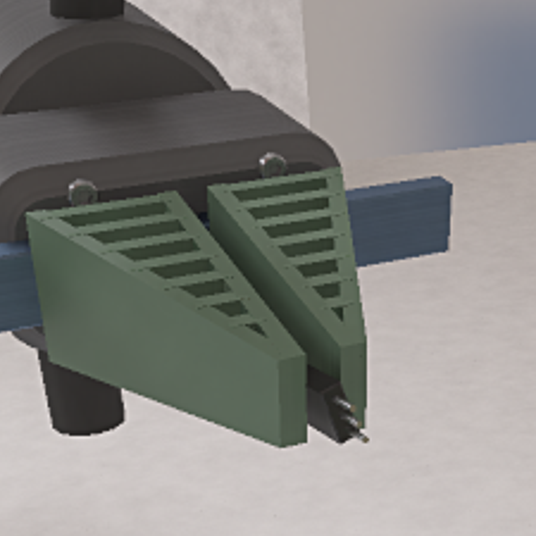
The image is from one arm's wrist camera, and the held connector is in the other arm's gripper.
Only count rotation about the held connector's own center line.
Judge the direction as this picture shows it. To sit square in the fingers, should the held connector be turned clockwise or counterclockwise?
Clockwise
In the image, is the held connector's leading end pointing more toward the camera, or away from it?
Toward
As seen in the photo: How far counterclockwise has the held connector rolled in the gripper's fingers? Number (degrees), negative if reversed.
17
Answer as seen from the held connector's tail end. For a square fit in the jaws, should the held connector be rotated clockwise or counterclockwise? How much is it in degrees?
17 deg counterclockwise
